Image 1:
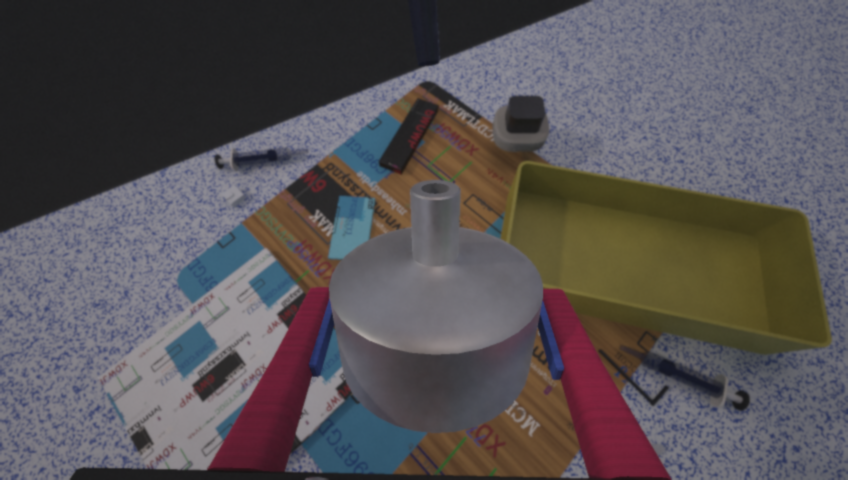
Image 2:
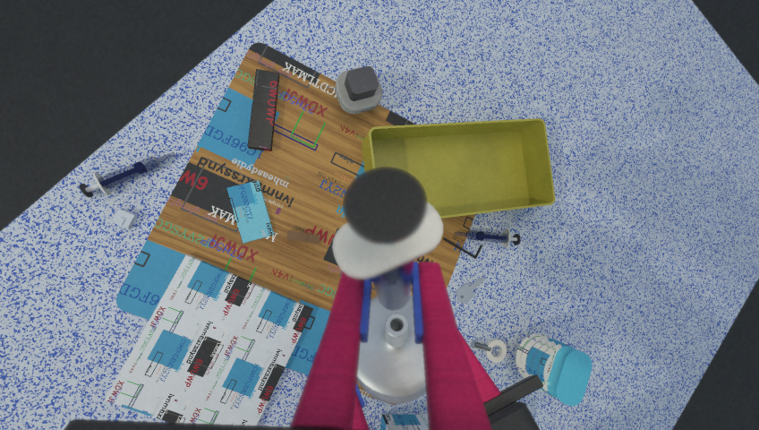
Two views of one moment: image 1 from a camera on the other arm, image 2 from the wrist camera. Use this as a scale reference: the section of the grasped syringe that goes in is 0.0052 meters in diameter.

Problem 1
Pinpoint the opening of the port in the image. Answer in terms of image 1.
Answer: [435, 188]

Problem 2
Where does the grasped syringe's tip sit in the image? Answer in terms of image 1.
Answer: [429, 63]

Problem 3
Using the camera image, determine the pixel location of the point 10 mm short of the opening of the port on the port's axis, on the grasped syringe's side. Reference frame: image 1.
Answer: [435, 143]

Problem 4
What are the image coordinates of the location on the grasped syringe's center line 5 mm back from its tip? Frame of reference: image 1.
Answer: [426, 33]

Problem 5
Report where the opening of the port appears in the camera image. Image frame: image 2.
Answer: [396, 324]

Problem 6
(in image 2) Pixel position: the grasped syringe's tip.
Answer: [394, 303]

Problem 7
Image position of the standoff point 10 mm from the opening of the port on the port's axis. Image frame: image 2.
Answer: [397, 317]

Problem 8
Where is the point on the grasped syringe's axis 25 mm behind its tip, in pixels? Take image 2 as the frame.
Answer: [393, 289]

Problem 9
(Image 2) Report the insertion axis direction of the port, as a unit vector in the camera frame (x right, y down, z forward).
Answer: [0.03, 0.61, 0.79]

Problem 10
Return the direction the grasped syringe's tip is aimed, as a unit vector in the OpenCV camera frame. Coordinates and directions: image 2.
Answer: [0.06, 0.45, 0.89]

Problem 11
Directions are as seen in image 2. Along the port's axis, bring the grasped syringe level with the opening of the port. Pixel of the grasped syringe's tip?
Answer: [394, 324]

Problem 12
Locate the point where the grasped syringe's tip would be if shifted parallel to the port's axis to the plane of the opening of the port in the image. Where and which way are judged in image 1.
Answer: [429, 187]

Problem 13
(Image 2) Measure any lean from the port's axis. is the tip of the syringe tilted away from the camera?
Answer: yes

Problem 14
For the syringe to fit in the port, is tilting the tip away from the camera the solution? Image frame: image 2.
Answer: No

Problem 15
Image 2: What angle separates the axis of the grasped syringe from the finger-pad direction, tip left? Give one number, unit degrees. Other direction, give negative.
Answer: -2

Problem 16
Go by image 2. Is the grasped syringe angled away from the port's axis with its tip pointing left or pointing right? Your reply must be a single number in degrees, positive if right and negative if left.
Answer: 1

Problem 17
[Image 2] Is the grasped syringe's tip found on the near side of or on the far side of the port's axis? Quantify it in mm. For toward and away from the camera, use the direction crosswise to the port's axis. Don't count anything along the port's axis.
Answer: 0.1 mm to the near side
